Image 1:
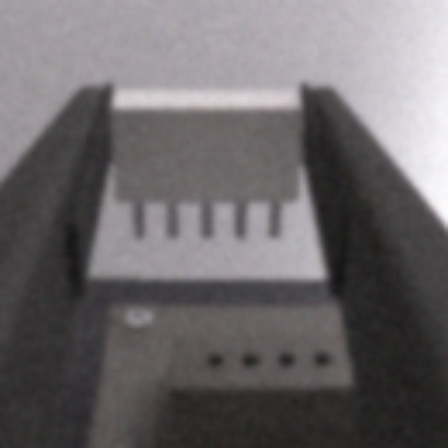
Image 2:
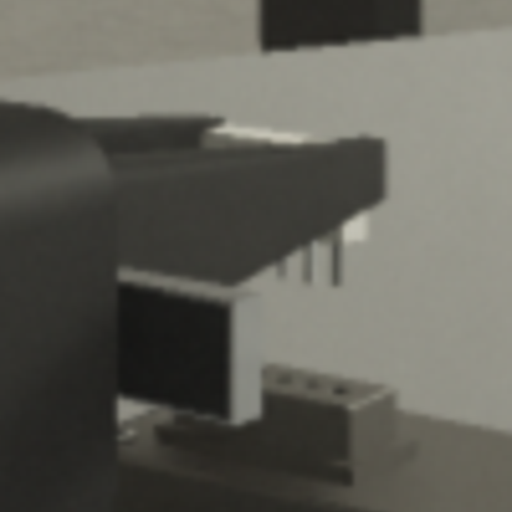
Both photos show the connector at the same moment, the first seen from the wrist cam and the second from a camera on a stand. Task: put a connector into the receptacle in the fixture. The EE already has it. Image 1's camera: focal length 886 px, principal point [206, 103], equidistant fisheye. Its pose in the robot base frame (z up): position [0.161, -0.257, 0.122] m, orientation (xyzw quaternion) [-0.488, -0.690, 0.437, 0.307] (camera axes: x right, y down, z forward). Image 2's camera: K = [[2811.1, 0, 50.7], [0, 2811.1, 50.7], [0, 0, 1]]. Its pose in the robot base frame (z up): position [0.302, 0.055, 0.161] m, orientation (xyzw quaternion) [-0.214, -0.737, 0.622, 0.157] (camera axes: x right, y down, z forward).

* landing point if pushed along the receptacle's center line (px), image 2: [283, 341]
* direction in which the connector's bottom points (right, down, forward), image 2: [0.01, 0.99, 0.15]
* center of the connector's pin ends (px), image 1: [206, 235]
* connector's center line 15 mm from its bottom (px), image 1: [206, 145]
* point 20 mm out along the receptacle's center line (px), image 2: [279, 249]
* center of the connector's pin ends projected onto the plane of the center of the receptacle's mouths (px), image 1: [206, 290]
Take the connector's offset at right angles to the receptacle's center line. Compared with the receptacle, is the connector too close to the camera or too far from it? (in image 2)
Too far
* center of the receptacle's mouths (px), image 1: [286, 359]
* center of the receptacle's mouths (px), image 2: [282, 379]
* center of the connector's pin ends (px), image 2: [282, 277]
